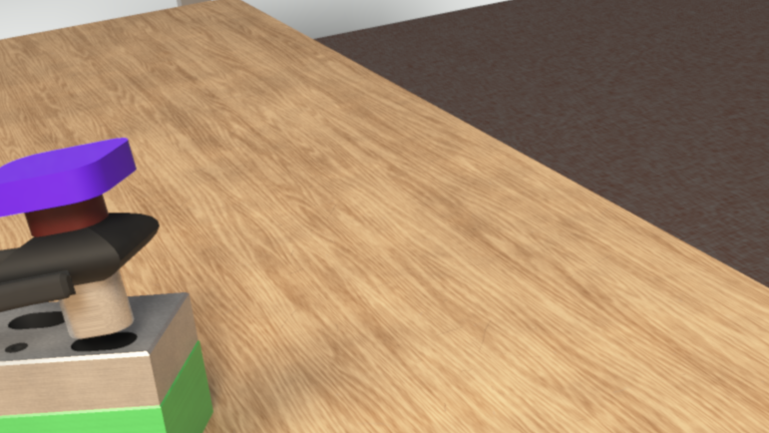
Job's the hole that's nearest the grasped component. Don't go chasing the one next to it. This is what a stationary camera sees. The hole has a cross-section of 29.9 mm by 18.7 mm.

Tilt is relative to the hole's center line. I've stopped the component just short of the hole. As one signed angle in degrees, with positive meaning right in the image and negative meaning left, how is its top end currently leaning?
-4°

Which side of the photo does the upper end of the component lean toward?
The left.

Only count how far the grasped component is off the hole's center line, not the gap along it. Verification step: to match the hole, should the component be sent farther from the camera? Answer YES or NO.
YES

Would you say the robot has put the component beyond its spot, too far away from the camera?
No

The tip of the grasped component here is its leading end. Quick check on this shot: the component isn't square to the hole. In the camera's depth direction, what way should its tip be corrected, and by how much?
Away from the camera, 6°

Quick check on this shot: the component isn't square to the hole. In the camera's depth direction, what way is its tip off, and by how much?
Toward the camera, 6°

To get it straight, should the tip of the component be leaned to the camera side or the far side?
Lean it 6° to the far side.
